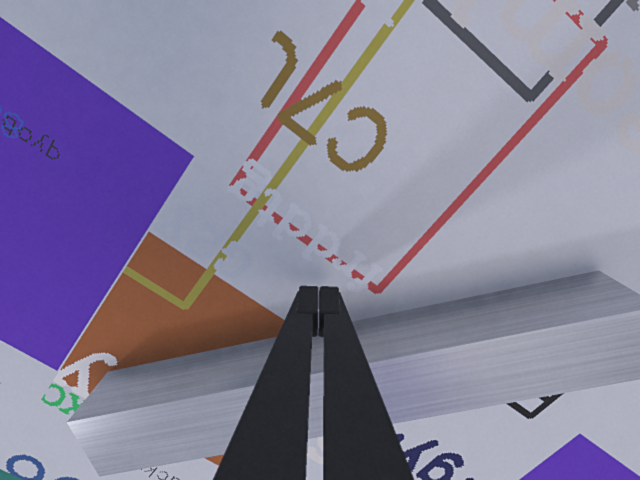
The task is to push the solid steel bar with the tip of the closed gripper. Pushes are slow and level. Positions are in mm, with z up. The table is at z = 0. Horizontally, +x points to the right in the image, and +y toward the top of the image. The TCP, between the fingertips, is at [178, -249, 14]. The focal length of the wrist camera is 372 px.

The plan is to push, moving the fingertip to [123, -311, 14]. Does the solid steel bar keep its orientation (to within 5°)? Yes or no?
No
